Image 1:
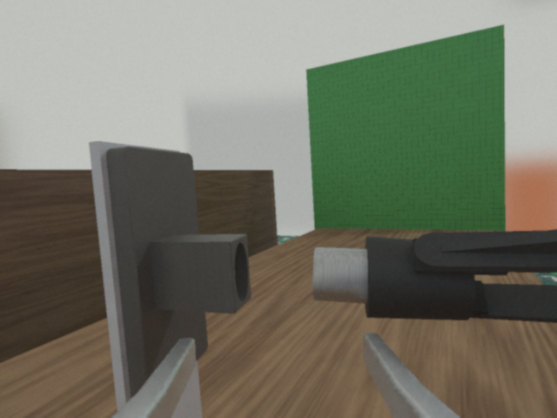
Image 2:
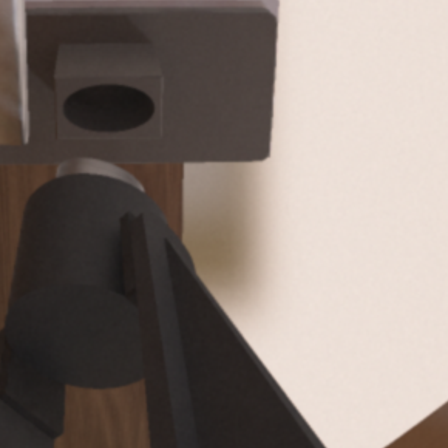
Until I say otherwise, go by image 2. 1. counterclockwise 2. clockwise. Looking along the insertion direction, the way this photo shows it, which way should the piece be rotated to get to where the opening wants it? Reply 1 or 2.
1
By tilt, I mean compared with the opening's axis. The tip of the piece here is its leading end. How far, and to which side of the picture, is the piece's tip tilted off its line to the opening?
4° to the right
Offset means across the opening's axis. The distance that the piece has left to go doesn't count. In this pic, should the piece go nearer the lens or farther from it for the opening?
Nearer
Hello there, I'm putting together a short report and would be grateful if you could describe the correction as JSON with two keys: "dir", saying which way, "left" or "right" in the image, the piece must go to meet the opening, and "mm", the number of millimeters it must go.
{"dir": "right", "mm": 2.4}
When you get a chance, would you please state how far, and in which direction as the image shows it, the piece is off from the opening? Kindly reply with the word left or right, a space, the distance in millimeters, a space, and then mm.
left 2.4 mm
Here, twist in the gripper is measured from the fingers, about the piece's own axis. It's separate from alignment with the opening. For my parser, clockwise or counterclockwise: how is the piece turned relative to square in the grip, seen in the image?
counterclockwise
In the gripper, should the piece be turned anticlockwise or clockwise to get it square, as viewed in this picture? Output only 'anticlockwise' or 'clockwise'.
clockwise
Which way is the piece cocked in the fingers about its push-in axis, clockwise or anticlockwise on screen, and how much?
anticlockwise, 26°
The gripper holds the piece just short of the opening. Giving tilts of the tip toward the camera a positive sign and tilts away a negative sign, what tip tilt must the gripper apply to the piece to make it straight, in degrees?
-6°
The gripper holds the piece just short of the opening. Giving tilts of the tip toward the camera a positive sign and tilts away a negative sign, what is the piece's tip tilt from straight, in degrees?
+6°
